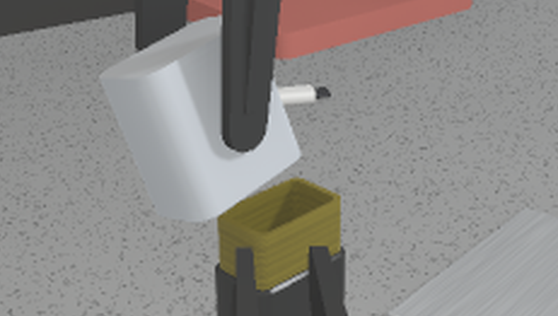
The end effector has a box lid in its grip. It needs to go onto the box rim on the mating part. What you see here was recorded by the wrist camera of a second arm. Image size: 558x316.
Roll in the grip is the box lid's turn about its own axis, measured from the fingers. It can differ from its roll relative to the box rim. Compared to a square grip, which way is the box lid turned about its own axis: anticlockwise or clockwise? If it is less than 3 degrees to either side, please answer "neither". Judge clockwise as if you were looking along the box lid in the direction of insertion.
neither
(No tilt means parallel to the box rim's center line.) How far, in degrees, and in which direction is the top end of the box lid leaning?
18.1° to the left
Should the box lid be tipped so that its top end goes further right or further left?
right
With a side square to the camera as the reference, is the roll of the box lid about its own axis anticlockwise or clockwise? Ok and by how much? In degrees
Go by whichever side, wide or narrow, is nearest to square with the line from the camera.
32.6 degrees anticlockwise
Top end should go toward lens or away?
toward
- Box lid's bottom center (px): (229, 184)
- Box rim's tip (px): (279, 205)
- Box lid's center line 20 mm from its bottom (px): (194, 95)
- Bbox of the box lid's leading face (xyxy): [149, 147, 310, 226]
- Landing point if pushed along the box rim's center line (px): (230, 215)
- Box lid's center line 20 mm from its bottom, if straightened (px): (226, 92)
